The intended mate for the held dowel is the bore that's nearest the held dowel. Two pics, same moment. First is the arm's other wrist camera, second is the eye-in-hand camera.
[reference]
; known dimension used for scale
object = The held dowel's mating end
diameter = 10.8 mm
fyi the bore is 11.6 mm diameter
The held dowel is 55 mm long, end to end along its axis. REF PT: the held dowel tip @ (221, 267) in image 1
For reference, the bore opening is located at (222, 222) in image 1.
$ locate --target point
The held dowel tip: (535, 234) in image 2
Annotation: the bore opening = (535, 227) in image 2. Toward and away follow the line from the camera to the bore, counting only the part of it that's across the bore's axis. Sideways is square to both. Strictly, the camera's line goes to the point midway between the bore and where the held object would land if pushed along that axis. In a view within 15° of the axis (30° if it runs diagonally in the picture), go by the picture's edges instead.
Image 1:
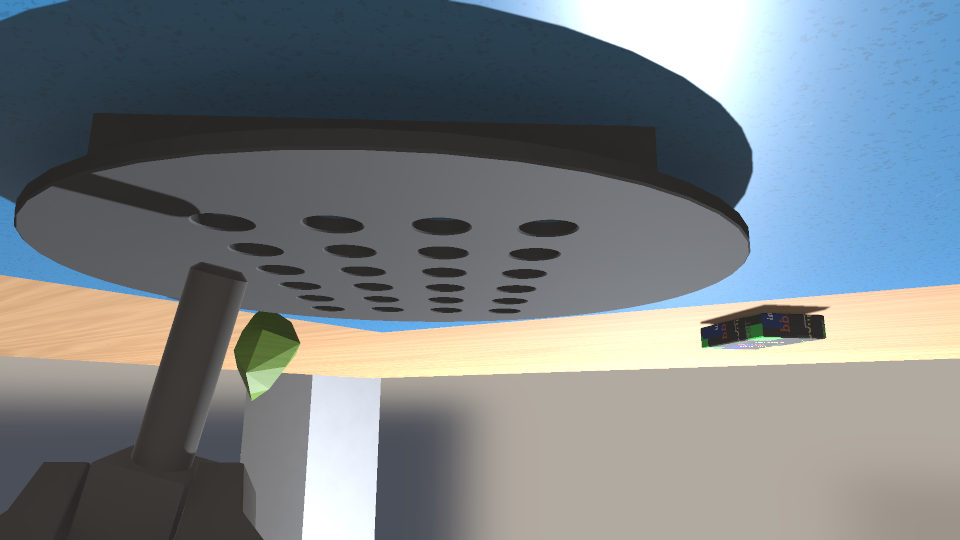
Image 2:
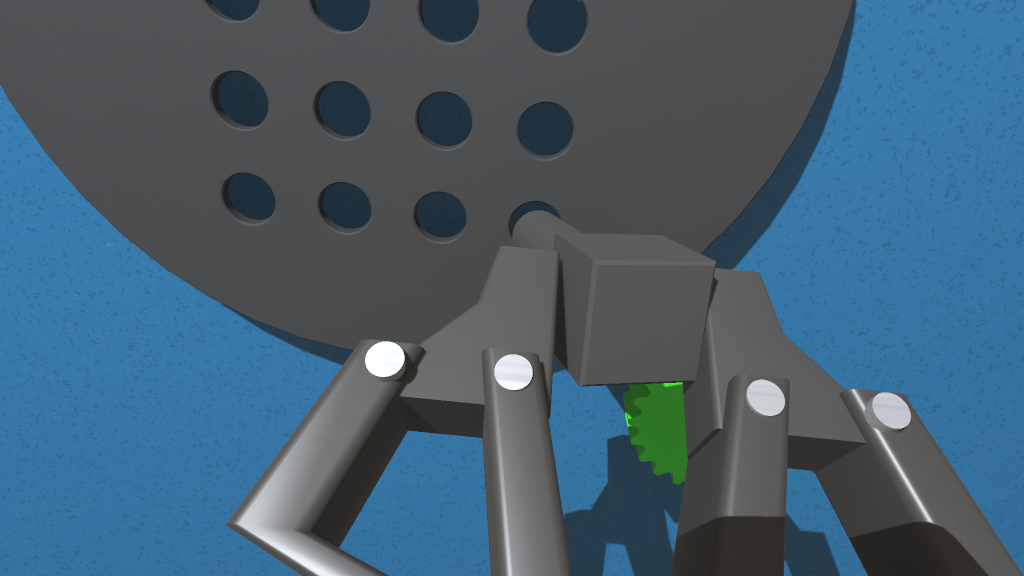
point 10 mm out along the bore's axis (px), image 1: (217, 273)
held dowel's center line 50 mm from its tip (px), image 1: (143, 522)
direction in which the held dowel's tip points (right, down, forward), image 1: [0.27, -0.96, 0.07]
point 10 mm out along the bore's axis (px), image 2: (535, 243)
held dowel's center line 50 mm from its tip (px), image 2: (632, 312)
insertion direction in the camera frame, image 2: [0.03, -0.42, 0.91]
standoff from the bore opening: 8.5 mm
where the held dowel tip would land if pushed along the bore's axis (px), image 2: (535, 220)
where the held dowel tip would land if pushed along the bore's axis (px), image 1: (225, 225)

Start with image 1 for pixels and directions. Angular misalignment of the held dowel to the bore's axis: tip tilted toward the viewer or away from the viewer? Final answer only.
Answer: toward

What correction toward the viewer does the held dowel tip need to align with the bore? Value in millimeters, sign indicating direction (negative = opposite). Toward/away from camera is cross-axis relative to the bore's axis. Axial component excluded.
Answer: 1.4

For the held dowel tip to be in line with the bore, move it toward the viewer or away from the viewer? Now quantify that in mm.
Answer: toward, 1.4 mm

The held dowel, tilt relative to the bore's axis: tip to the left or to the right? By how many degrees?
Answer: right, 10.5 degrees

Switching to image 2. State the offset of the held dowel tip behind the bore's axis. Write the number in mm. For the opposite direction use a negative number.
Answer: -1.5

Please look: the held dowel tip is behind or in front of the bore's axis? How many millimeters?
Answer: in front, 1.5 mm
